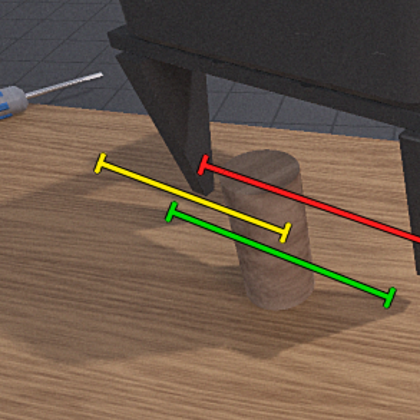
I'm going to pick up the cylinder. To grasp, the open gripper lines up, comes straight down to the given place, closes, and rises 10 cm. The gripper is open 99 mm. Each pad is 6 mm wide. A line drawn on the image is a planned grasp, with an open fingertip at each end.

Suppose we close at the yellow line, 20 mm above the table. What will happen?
A finger hits the cylinder on the way in.
